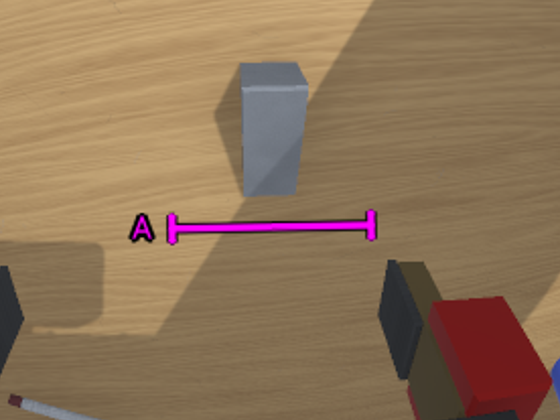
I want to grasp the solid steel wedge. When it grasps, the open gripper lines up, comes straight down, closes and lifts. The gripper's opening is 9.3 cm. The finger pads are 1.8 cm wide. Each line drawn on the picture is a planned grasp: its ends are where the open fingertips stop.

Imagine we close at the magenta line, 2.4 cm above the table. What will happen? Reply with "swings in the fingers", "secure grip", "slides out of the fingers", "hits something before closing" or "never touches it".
never touches it
